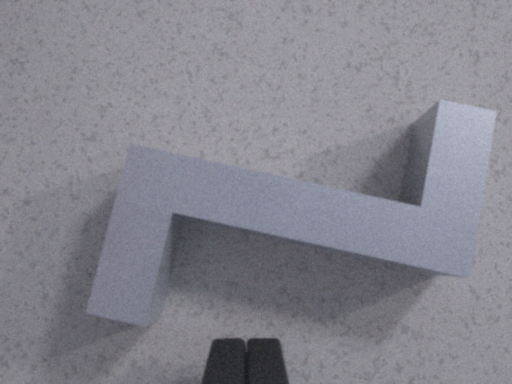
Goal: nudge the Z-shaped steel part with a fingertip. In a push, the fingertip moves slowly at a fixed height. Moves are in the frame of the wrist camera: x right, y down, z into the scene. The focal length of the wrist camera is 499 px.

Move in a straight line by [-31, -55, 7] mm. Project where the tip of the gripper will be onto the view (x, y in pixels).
[144, 177]

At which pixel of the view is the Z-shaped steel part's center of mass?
[293, 213]

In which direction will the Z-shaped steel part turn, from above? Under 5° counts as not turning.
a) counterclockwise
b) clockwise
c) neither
b
